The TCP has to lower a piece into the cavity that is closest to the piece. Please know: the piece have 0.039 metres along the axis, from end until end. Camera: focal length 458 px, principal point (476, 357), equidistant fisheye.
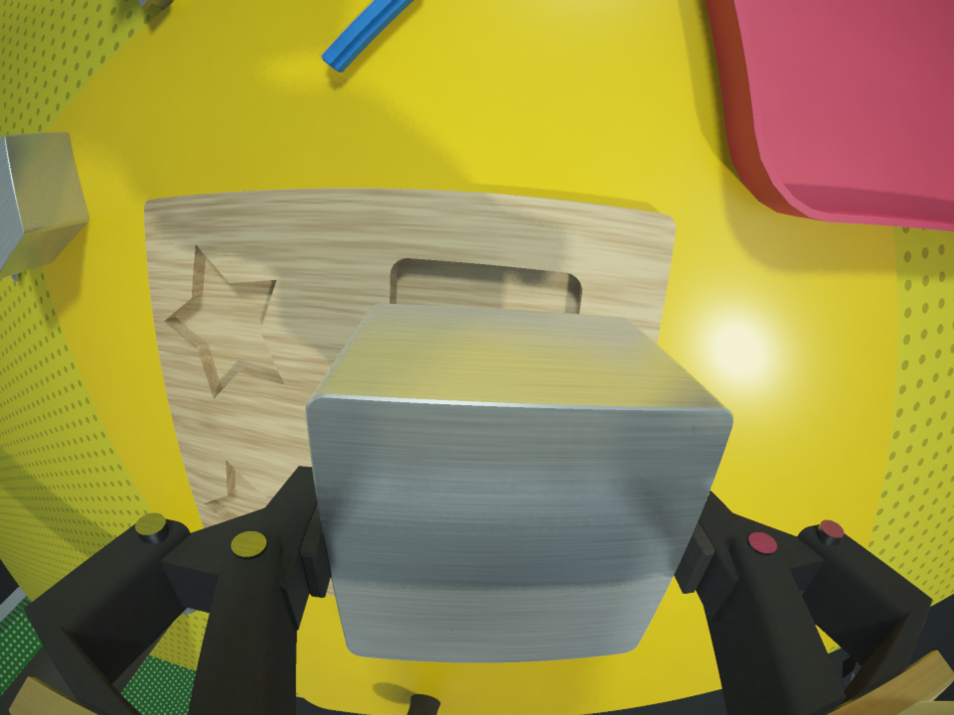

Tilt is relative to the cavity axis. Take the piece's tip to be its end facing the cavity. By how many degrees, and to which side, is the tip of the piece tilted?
10.3° to the left
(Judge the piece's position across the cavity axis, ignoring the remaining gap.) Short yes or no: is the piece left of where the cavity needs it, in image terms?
No
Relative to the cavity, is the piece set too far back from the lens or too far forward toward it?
Too far forward toward the lens, 4.5 mm.
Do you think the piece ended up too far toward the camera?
Yes
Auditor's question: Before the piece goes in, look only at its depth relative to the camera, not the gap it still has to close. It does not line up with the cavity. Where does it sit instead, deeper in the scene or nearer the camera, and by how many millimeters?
Nearer the camera, 4.5 mm
